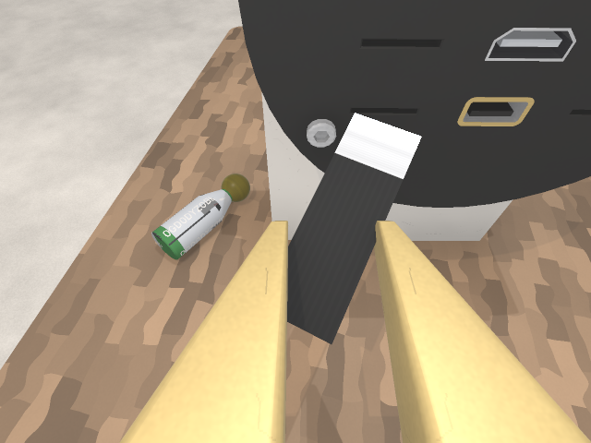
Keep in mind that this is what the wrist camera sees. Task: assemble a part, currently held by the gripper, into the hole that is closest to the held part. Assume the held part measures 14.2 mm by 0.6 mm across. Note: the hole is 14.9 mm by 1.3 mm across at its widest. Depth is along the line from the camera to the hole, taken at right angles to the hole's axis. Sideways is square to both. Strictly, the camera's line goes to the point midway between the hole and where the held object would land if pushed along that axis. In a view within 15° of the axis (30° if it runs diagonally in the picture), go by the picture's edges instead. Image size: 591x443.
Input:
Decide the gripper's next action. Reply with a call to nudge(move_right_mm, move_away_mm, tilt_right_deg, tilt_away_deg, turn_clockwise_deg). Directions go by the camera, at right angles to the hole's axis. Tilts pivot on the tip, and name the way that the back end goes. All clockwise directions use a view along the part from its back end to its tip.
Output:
nudge(0.2, 2.6, 33, -9, 0)
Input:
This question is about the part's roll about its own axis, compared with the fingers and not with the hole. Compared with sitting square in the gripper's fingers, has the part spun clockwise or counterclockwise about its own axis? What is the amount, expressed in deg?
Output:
5.4 degrees counterclockwise
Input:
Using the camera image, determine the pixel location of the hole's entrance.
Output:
(384, 111)
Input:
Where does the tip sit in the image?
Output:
(387, 125)
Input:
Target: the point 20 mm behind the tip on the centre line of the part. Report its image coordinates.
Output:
(347, 210)
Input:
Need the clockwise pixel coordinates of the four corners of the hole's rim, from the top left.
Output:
(351, 108), (418, 109), (416, 114), (350, 113)
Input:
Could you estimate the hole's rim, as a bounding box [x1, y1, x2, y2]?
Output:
[350, 108, 418, 114]
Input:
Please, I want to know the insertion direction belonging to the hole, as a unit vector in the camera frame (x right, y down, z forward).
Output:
[0.00, -0.79, 0.61]
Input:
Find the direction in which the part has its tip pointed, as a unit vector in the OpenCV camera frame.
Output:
[0.44, -0.87, 0.22]
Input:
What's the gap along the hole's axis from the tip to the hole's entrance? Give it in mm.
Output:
8.2 mm
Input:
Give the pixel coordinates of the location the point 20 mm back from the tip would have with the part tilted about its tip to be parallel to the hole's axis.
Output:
(408, 199)
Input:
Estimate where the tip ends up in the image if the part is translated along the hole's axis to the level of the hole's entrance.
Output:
(380, 102)
